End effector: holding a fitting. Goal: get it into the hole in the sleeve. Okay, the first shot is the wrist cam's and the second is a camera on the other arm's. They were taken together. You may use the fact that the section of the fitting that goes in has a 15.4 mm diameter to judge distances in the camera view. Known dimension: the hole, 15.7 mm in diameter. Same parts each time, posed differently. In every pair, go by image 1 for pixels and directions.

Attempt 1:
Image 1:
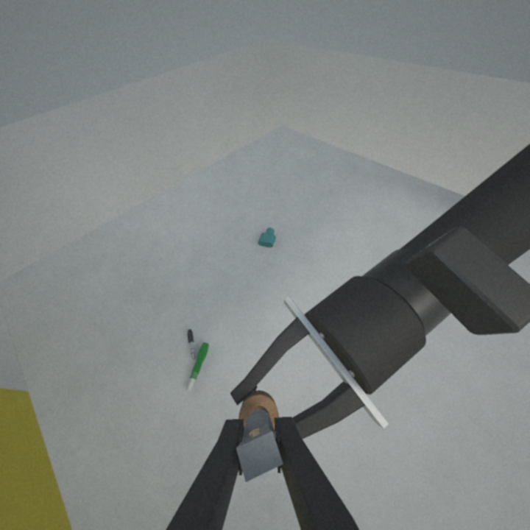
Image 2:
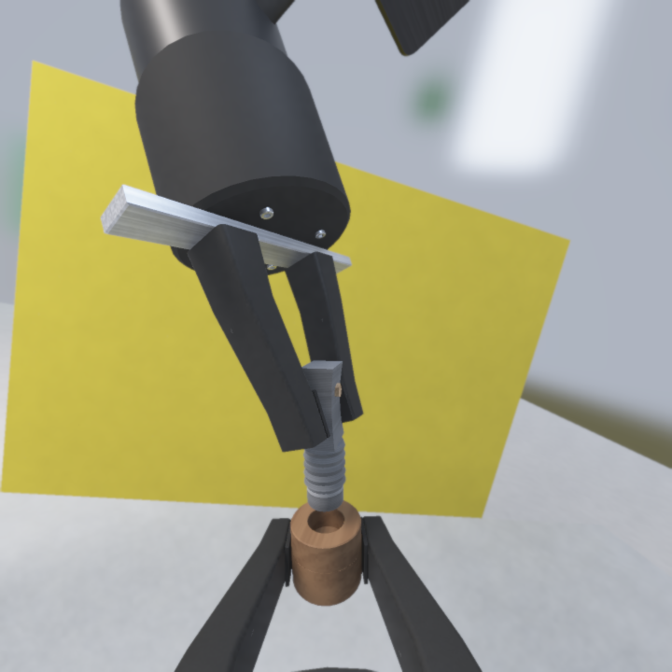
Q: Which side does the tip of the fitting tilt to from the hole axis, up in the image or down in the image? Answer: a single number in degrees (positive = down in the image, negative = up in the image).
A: 0

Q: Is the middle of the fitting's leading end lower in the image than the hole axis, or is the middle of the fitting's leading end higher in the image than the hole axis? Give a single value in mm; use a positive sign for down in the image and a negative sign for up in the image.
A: 0
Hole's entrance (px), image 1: (258, 418)
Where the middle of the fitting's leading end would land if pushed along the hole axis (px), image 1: (258, 418)

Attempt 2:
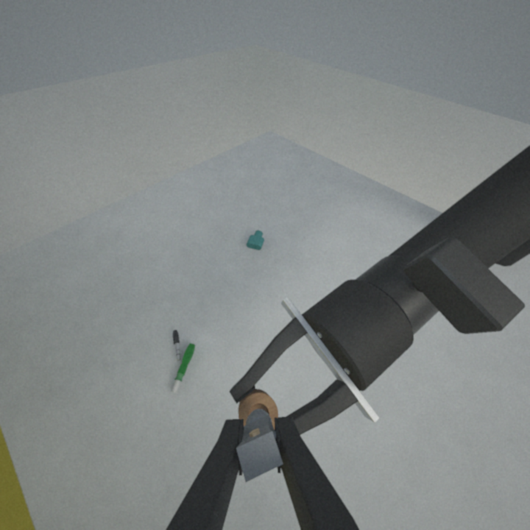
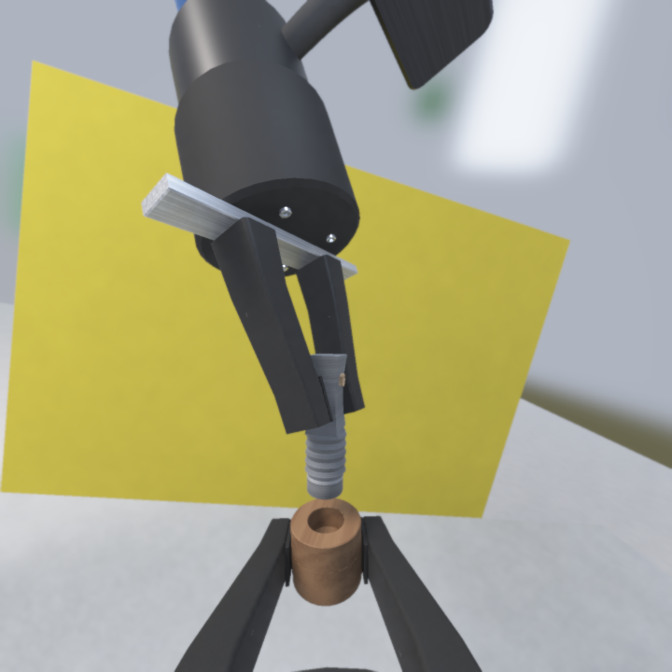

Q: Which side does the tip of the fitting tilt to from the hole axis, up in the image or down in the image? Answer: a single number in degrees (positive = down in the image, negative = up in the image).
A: -1

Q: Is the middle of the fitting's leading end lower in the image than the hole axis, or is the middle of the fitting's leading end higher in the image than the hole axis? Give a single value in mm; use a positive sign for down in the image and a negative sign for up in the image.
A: 1
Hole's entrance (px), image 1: (258, 415)
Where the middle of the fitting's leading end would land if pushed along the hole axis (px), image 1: (257, 417)

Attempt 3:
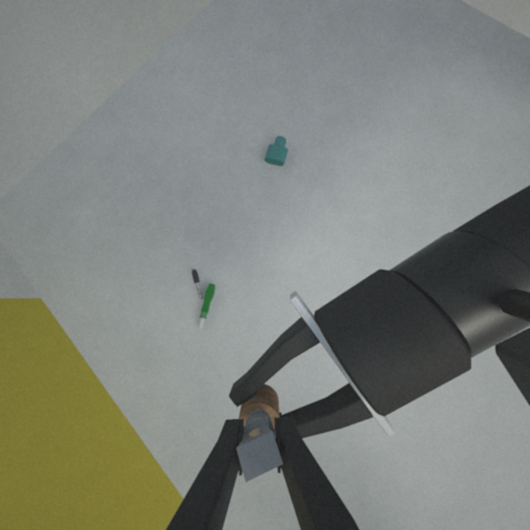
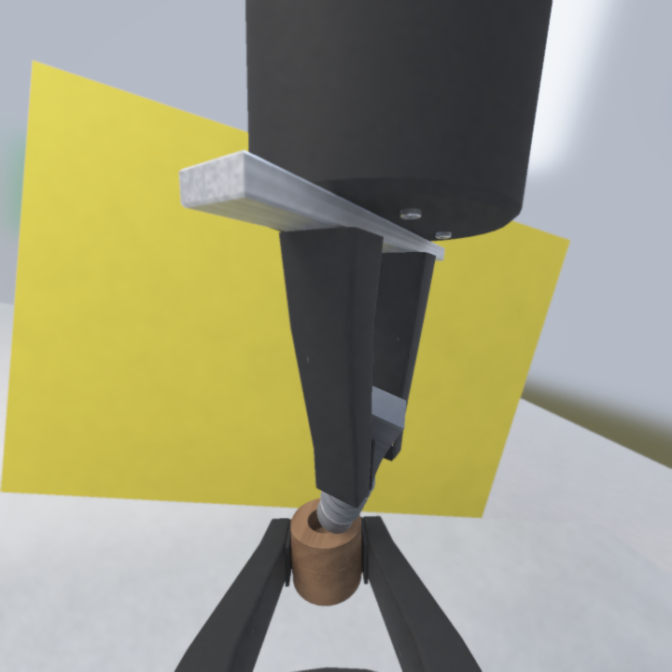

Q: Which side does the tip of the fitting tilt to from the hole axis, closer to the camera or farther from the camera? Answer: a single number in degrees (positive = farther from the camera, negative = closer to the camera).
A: 26

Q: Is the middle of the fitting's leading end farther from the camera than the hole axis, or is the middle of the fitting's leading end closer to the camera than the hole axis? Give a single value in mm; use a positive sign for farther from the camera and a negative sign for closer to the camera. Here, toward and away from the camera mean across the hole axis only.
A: -4
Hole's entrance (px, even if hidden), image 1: (258, 423)
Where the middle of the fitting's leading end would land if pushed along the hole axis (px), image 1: (259, 417)

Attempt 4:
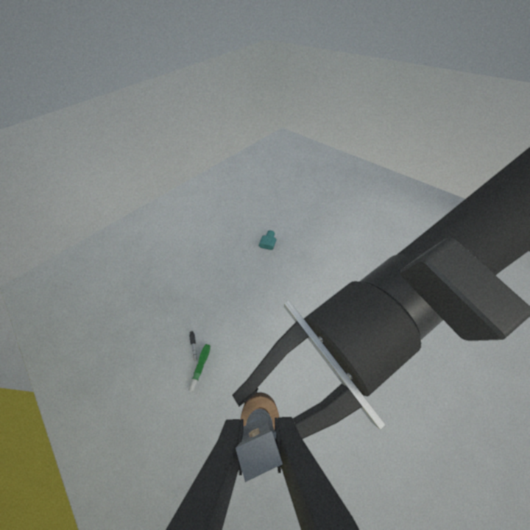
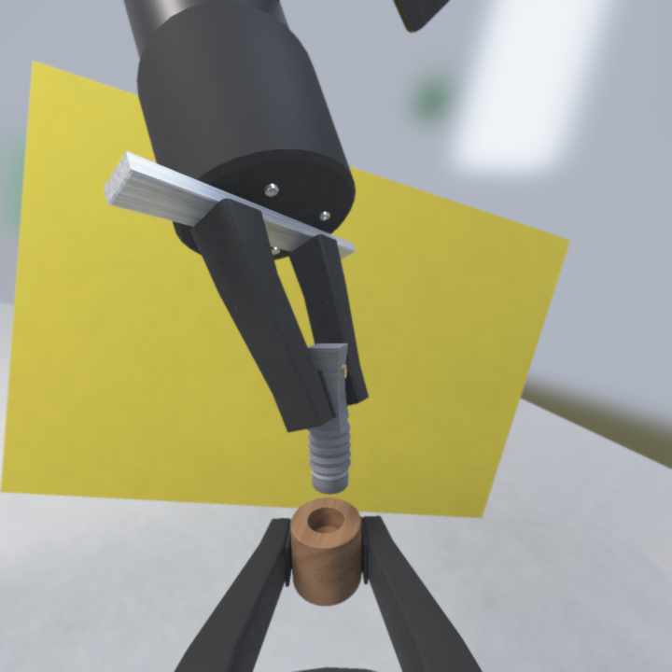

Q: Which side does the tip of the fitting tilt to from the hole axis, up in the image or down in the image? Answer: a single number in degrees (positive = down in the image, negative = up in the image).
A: 0

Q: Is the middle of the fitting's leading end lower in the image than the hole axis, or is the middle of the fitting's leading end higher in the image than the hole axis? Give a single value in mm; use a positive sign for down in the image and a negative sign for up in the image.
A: -2
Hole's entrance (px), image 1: (259, 419)
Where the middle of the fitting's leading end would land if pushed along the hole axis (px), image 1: (259, 415)
